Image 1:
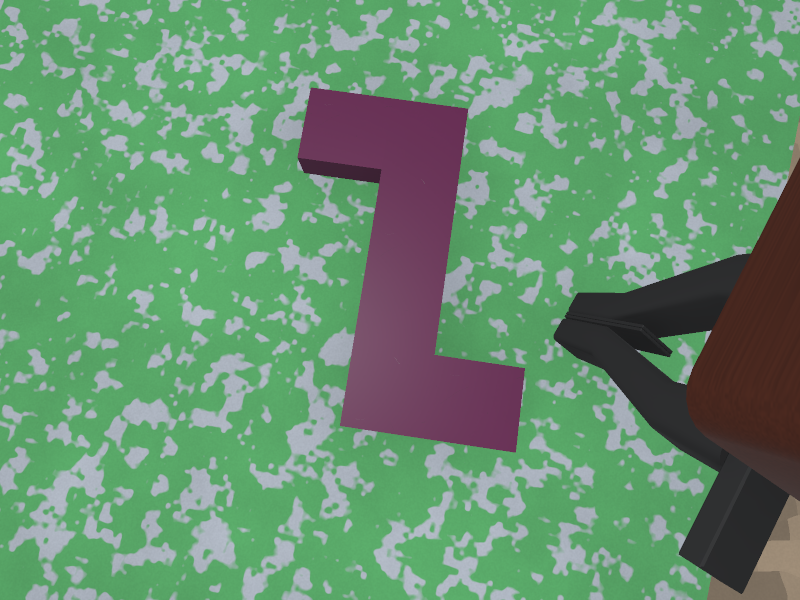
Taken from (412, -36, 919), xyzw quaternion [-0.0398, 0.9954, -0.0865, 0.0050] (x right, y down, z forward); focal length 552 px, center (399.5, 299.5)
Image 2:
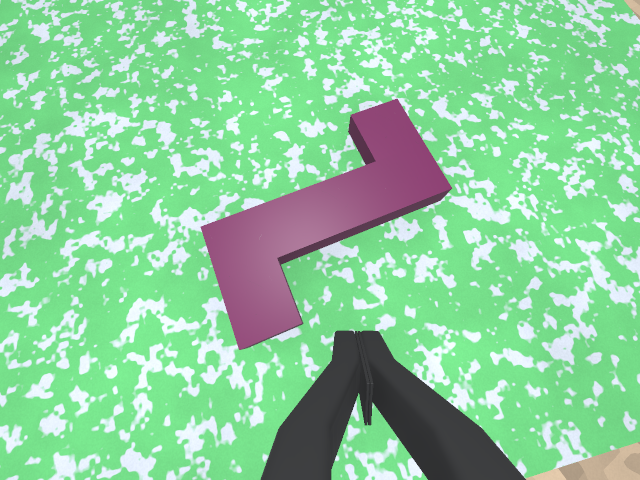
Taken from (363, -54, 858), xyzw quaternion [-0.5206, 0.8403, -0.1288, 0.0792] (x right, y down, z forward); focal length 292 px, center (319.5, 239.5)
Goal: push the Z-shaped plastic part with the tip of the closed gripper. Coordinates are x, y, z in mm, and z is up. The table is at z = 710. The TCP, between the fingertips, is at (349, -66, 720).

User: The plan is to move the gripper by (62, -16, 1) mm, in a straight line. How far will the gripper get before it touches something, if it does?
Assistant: About 43 mm

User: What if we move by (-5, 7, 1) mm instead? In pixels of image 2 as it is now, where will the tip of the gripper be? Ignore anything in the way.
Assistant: (348, 365)

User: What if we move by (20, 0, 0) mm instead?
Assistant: (337, 306)
